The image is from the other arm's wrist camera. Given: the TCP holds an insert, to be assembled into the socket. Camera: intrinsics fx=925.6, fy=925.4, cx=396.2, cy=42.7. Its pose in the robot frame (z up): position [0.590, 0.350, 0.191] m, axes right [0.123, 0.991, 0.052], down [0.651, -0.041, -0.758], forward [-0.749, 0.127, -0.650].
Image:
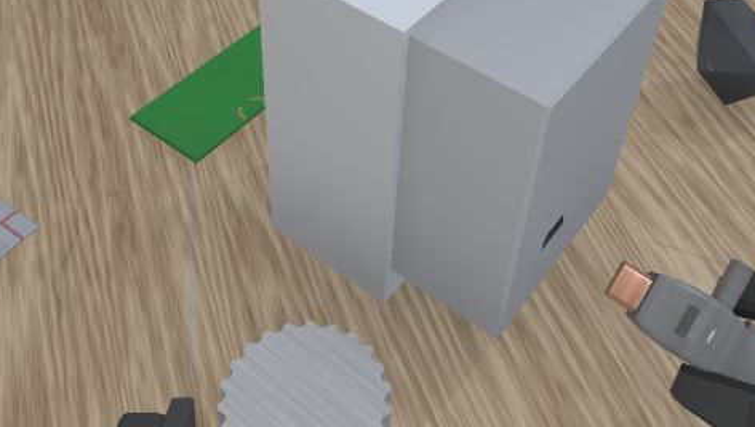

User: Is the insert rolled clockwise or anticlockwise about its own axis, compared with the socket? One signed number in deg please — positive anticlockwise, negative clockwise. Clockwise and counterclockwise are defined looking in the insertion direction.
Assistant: 36
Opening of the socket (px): x=553, y=231
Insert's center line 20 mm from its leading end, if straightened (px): x=705, y=330
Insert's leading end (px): x=614, y=277

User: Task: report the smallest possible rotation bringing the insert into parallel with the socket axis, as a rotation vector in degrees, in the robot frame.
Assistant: [13, -12, -12]
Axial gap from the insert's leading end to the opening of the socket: 15.9 mm
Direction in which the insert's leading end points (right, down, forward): [-0.85, -0.52, 0.08]
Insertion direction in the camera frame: [-0.80, -0.42, 0.43]

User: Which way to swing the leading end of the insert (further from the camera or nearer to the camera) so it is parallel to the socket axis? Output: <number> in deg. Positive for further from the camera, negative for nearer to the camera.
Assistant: 21

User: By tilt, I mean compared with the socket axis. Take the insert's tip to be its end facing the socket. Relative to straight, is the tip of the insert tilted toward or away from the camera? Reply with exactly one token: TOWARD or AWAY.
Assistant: TOWARD

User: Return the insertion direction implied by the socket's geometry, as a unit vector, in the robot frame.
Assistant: [-0.69, -0.72, 0.00]

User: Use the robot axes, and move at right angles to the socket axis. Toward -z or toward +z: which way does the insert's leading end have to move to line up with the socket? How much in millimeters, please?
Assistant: +z, 0.8 mm

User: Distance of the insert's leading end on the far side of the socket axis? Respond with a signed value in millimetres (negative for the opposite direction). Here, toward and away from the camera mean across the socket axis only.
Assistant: -0.4
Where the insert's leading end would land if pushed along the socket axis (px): x=548, y=238
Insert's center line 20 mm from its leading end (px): x=698, y=330
